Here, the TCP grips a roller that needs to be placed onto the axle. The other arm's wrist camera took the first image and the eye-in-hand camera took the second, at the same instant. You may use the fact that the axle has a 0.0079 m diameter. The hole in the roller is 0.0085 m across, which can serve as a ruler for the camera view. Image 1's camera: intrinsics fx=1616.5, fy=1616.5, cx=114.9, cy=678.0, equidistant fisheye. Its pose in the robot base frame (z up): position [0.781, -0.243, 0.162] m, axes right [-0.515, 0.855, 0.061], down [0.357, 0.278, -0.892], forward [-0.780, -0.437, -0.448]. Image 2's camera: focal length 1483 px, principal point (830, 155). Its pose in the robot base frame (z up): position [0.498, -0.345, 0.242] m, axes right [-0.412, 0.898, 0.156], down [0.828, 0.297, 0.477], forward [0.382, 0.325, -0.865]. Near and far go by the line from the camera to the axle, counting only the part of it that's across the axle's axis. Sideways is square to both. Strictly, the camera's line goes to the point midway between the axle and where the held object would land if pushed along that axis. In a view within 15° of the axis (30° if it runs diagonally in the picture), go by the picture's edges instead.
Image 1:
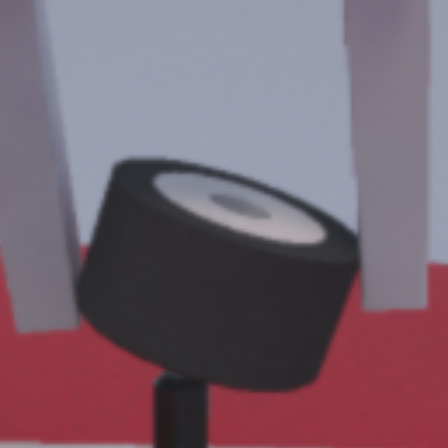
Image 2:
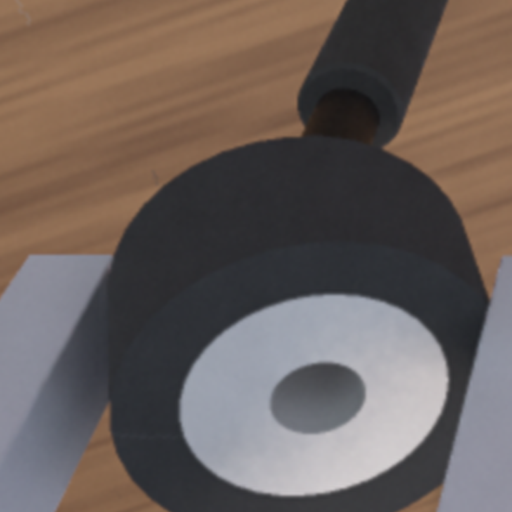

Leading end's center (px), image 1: (196, 335)
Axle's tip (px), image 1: (180, 372)
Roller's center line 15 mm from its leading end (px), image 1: (230, 235)
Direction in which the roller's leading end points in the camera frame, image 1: [-0.28, 0.81, 0.52]
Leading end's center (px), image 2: (296, 279)
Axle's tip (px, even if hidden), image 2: (287, 249)
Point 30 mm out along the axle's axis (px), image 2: (206, 432)
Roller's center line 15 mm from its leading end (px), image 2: (313, 370)
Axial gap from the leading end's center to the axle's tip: 5.4 mm
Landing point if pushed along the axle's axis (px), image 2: (308, 251)
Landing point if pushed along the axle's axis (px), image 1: (196, 373)
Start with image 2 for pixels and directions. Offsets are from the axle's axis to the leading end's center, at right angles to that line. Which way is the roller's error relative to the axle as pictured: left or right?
Right
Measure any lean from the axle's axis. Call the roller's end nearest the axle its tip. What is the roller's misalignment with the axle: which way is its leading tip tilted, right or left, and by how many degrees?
Left, 18 degrees
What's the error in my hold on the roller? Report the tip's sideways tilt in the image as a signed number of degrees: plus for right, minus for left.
-18°
